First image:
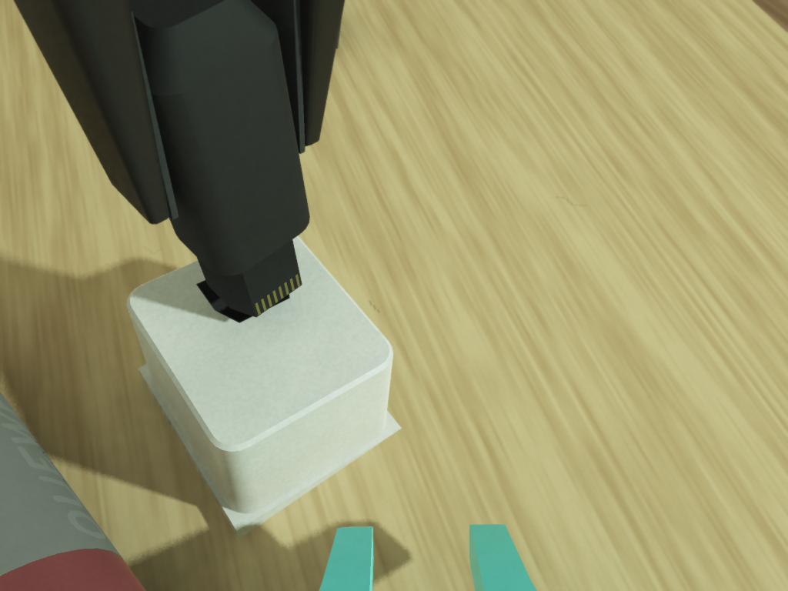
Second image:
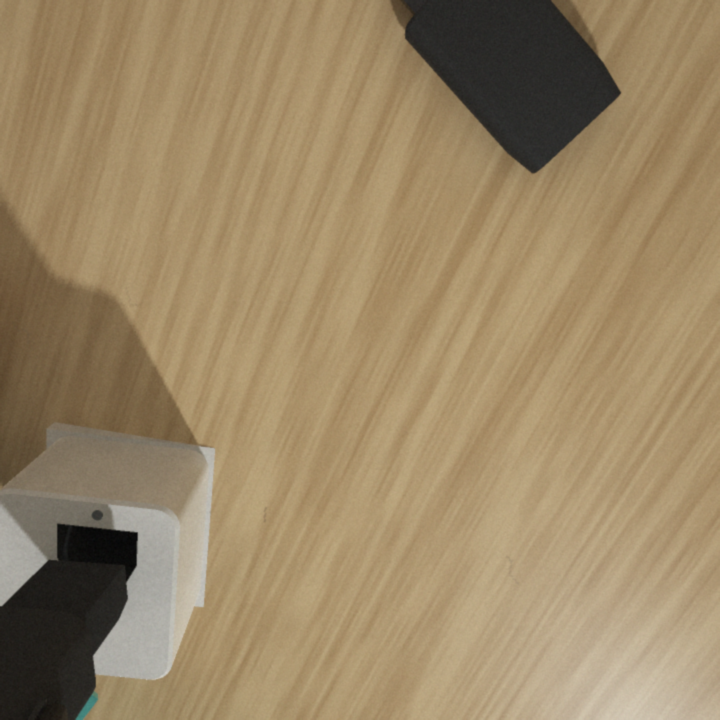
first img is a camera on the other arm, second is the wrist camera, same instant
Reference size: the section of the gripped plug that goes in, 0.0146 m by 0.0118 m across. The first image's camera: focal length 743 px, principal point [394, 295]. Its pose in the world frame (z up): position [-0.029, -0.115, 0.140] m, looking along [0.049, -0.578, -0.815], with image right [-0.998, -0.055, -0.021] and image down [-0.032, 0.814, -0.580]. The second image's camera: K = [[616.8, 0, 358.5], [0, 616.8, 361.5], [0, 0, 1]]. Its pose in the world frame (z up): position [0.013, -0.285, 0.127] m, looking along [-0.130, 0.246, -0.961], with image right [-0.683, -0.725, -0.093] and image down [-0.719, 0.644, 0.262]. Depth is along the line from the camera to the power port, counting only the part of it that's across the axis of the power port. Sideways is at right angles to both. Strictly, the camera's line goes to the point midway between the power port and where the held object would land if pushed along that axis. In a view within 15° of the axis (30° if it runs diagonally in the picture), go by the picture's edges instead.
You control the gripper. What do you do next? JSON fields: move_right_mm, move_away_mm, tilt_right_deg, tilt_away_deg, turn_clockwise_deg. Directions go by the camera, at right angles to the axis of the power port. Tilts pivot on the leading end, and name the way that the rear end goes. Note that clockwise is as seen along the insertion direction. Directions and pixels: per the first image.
{"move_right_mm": -2.2, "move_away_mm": 3.0, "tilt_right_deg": 6, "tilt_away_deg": 3, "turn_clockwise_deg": 7}

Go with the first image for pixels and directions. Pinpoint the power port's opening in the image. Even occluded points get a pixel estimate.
[248, 288]

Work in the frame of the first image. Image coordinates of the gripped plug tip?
[259, 282]

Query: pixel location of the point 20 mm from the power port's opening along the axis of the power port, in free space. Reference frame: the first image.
[237, 212]

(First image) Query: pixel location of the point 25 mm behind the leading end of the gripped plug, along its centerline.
[232, 186]

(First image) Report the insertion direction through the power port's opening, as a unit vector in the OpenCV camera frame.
[-0.06, 0.63, 0.78]

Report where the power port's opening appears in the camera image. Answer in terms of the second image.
[97, 556]

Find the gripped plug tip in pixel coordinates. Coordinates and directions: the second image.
[90, 589]

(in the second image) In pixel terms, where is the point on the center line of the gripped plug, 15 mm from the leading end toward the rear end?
[42, 646]

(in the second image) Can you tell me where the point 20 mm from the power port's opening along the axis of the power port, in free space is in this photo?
[47, 628]

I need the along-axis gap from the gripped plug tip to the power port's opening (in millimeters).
5

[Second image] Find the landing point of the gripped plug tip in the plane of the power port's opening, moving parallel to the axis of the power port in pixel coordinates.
[100, 573]

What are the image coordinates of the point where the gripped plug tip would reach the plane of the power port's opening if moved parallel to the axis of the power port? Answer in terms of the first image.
[261, 299]

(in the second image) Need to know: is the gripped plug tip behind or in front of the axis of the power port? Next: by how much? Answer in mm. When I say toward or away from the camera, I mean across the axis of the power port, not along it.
3 mm behind

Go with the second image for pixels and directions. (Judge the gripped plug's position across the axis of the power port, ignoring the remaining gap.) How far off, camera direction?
3 mm too far from the camera.
